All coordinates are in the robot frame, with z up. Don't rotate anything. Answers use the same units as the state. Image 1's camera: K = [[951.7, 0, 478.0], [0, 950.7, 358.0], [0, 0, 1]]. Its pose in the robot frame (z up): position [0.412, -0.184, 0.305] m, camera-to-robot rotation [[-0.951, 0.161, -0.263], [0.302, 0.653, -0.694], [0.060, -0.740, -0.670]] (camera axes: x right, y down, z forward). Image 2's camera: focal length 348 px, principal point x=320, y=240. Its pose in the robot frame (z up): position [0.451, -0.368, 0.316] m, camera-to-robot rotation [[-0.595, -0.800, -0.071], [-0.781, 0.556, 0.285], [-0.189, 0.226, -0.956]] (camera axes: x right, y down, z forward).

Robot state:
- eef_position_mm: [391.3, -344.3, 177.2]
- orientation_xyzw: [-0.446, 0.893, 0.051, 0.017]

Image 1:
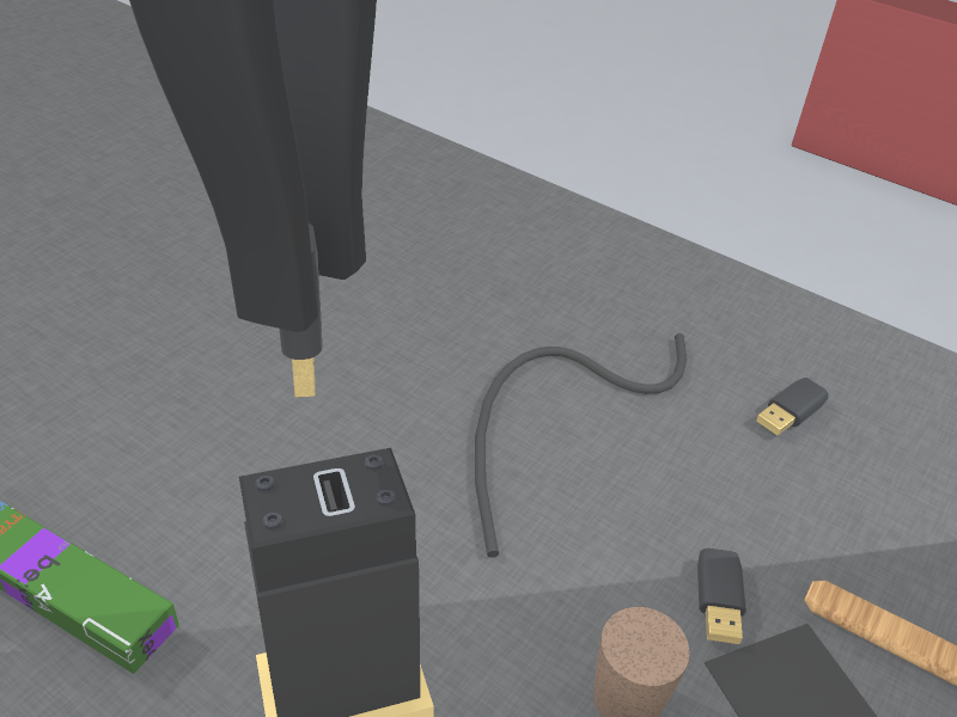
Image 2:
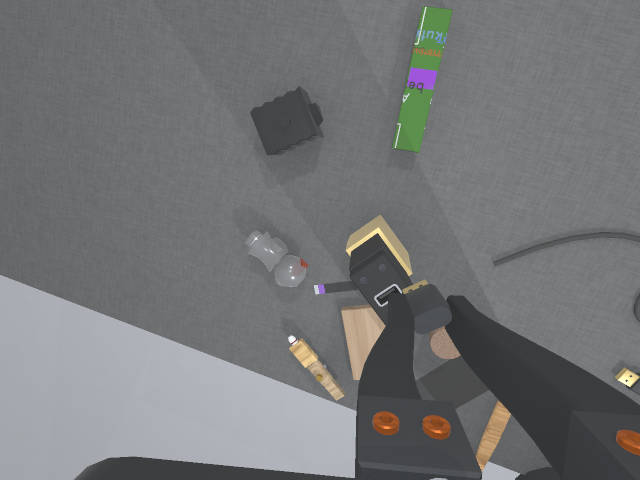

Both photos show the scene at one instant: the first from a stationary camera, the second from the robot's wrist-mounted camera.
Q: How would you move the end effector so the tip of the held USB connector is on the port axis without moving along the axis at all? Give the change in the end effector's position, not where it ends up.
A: [-2.3, 15.3, 1.5]
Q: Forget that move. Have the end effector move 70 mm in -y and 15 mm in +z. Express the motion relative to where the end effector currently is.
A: [0.0, -70.0, 15.0]
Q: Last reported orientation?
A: [-0.446, 0.893, 0.051, 0.017]
